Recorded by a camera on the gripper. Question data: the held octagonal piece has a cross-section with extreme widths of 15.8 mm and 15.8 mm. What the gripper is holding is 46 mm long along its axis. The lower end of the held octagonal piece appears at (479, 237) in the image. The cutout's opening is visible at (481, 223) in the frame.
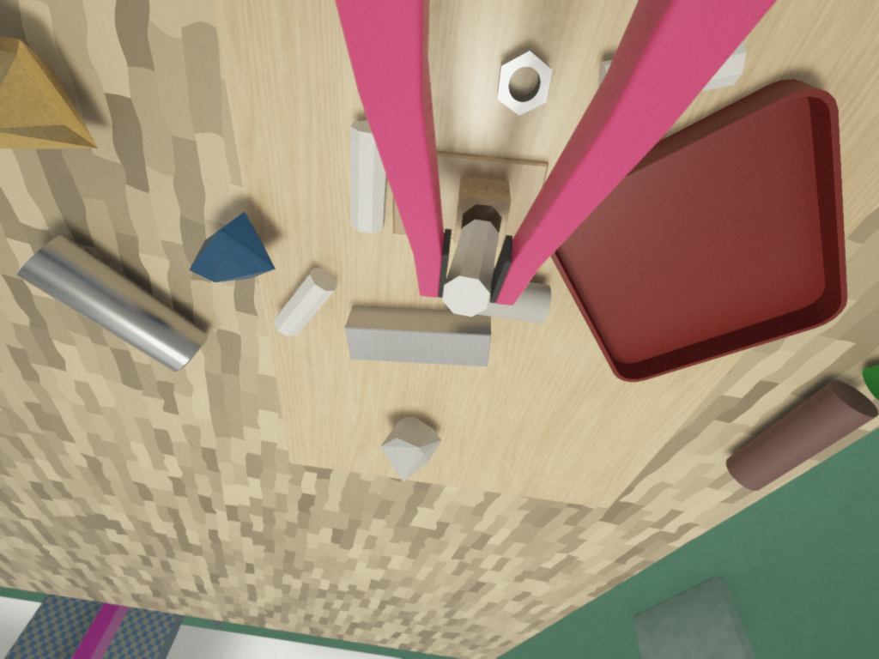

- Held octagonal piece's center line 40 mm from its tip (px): (467, 287)
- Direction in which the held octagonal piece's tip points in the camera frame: [0.18, -0.61, 0.77]
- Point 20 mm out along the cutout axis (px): (481, 246)
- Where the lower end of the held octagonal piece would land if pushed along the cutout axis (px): (479, 229)

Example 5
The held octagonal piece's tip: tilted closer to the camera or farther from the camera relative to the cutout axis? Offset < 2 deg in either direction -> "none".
Farther

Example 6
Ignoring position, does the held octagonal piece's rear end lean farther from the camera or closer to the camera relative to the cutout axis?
Closer

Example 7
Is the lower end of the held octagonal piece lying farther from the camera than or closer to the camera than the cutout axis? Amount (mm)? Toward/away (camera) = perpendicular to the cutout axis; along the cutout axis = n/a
Farther, 3 mm
